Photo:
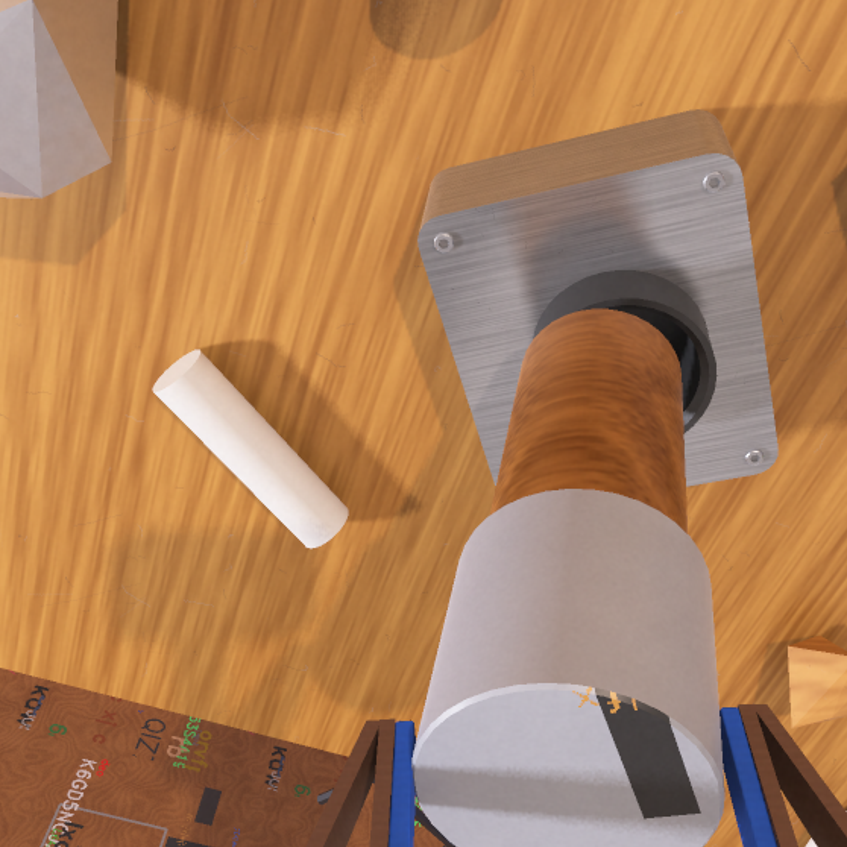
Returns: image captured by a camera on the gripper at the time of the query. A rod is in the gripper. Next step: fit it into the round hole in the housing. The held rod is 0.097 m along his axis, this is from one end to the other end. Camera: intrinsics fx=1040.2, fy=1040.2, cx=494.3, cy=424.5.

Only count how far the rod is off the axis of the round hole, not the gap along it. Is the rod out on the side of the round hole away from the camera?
No
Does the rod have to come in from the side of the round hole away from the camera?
No
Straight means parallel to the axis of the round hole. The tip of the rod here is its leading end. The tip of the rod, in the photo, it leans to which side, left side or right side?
right
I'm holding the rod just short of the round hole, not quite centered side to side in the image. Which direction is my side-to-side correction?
Rightward.
